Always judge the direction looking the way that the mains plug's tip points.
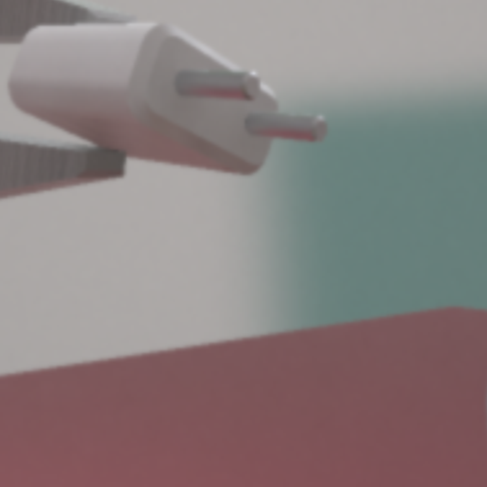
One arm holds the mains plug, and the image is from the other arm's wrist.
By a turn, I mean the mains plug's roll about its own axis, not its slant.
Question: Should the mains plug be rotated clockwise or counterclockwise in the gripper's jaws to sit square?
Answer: Clockwise

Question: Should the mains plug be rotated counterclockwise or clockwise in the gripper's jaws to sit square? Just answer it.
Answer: Clockwise
